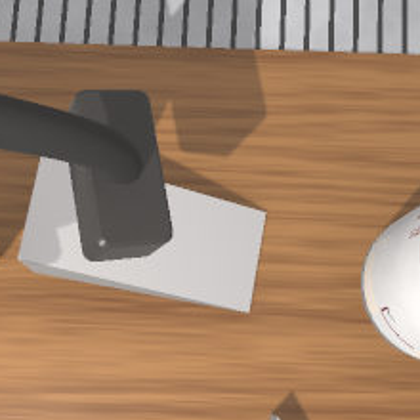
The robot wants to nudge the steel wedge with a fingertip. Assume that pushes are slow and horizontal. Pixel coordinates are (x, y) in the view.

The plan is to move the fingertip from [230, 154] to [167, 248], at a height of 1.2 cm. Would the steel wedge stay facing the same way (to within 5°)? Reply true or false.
false
